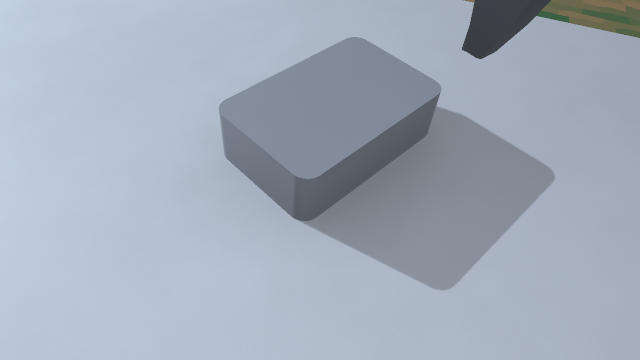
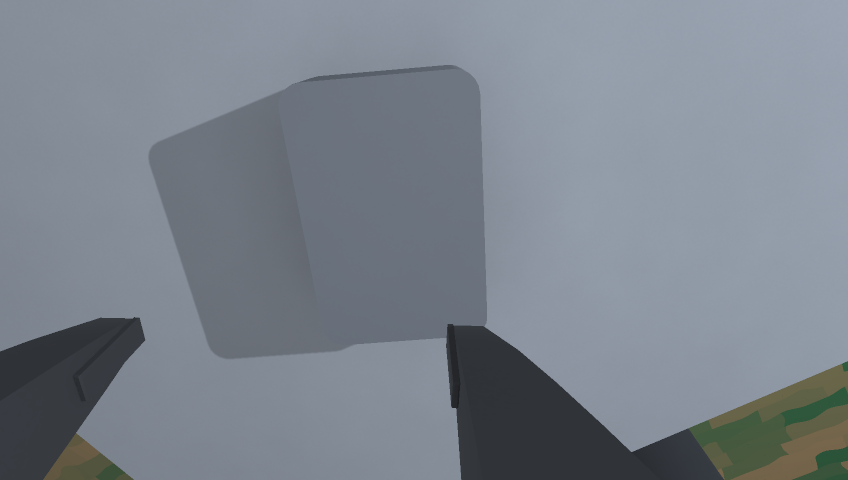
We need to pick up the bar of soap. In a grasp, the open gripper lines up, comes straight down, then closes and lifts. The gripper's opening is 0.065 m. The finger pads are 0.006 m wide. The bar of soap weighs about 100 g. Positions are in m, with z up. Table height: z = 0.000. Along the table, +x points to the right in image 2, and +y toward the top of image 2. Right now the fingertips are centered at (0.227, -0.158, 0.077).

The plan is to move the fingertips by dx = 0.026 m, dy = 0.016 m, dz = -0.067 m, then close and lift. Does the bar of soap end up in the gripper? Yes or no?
No

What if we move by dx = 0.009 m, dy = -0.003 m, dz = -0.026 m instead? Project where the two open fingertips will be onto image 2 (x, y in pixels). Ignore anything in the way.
(231, 283) and (473, 288)

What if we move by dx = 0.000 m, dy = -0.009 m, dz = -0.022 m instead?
(197, 307) and (441, 312)

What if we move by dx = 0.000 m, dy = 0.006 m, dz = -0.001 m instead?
(139, 299) and (446, 306)
